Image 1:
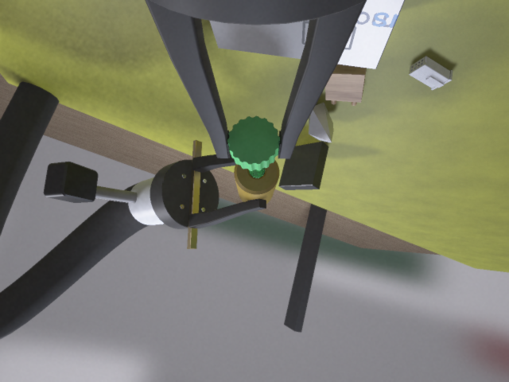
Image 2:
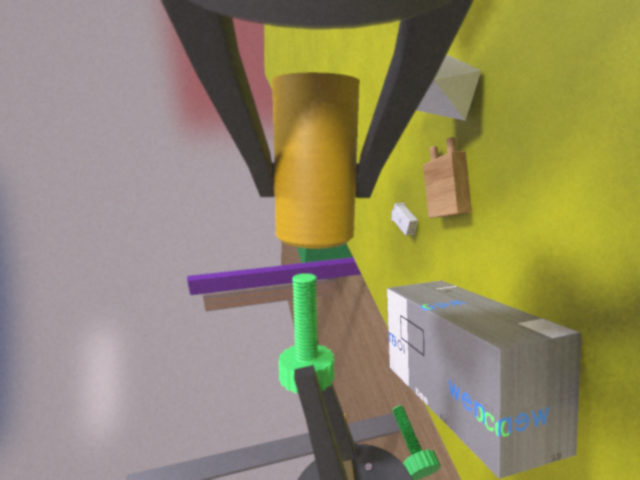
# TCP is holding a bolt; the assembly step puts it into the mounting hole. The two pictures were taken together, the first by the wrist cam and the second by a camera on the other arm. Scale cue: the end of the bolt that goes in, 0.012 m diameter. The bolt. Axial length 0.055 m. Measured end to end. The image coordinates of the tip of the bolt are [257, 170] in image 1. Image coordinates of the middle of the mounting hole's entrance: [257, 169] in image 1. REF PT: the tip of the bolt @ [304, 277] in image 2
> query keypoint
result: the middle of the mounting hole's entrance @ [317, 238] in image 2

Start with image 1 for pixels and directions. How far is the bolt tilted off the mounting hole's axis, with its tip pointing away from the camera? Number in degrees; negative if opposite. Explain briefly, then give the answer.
Tip at [257, 170]
50 mm back along its center line: [253, 143]
If it were straight, that would be at [258, 145]
The difference has a component of 2.0 px away from the camera
At about 1.67 px/mm, that's 2.0 / 1.67 = 1.2 mm
Its back end leans asin(1.2 / 50) = 1° that way, so its tip points toward the camera
Answer: -1
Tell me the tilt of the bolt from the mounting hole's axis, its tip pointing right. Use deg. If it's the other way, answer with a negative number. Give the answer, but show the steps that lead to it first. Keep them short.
Tip at [257, 170]
50 mm back along its center line: [253, 143]
If it were straight, that would be at [258, 145]
The difference has a component of 4.7 px left
At about 1.77 px/mm, that's 4.7 / 1.77 = 2.7 mm
Its back end leans asin(2.7 / 50) = 3° that way, so its tip points right
Answer: +3
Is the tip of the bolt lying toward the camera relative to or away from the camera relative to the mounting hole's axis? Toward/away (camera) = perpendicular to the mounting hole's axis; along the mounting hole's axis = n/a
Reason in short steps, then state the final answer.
Image 1: tip at [257, 170], mounting hole at [257, 169]
Image 2: tip at [304, 277], mounting hole at [317, 238]
Let g be the gap along the axis, d the offset away from image 1's camera, and s the offset to the right in image 1
s ≈ 0.2 mm
In image 1 it looks -0.4 mm out along the axis: 0.28 g + 0.96 d = -0.4
In image 2 it looks 19.1 mm out along the axis: 0.97 g - 0.01 d - 0.25 s = 19.1
Solving: g = 19.7 mm, d = -6.2 mm
Answer: toward
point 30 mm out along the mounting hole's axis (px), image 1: [257, 157]
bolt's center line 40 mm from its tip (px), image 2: [306, 351]
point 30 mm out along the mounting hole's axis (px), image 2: [316, 296]
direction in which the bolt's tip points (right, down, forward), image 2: [-0.02, -0.98, -0.21]
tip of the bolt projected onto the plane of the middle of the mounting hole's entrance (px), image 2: [304, 238]
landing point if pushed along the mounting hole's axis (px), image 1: [256, 177]
